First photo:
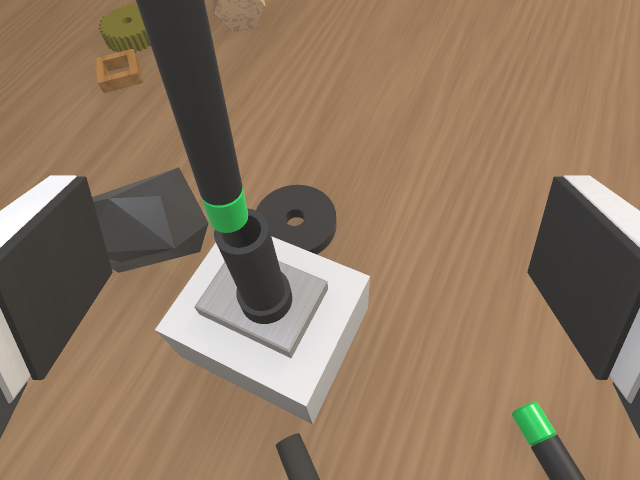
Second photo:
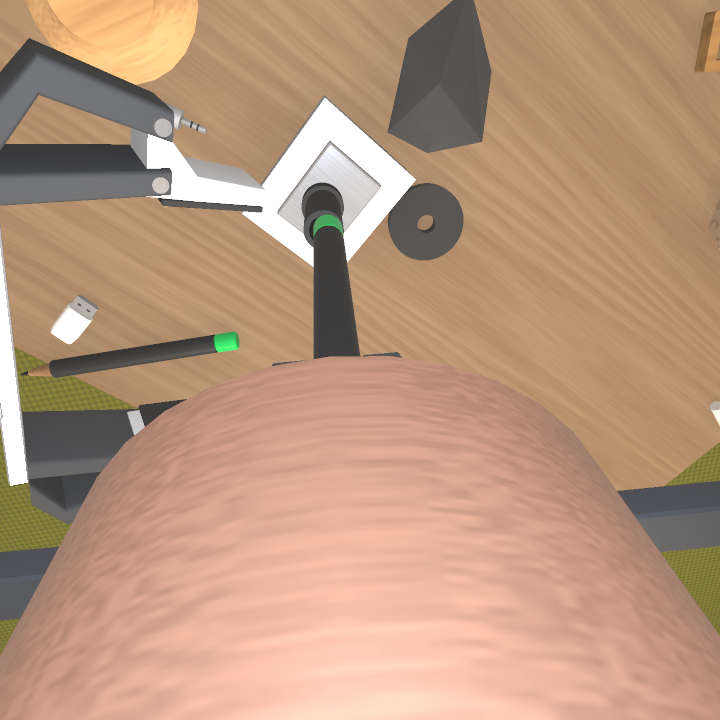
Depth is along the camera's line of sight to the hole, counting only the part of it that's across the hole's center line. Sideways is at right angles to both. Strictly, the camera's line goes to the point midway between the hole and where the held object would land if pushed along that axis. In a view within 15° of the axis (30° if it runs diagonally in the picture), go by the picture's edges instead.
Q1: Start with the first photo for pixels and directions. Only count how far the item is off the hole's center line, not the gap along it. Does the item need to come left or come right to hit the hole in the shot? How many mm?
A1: Right, 2.2 mm
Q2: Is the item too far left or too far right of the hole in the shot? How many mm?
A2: Left, 2.2 mm
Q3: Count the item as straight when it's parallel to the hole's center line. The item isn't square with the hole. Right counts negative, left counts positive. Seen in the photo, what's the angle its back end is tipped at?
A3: -4°
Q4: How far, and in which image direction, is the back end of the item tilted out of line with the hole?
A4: 4° to the right
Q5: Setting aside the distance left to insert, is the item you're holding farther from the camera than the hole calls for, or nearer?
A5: Farther
